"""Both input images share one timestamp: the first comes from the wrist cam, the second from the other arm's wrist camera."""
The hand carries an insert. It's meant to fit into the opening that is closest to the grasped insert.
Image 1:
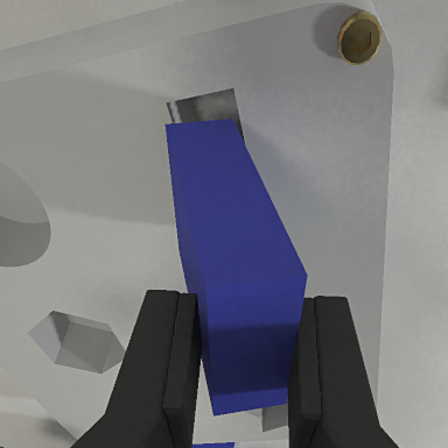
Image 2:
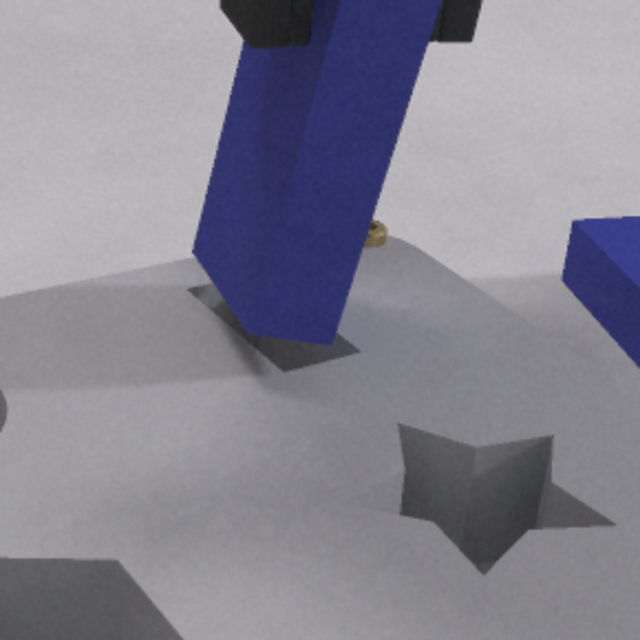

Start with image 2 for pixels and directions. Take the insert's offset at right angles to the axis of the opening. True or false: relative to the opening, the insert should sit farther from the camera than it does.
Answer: True

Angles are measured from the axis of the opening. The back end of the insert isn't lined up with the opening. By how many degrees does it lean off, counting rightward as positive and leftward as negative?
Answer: +14°

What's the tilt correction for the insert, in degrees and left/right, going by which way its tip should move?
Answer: 14° right

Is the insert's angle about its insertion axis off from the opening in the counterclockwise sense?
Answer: No.

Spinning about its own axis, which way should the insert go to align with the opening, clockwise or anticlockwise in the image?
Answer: It should go anticlockwise.

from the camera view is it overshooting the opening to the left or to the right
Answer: to the left

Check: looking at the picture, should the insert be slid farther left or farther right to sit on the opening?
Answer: Farther right

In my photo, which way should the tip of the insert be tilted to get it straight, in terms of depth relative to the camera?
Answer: Away from the camera
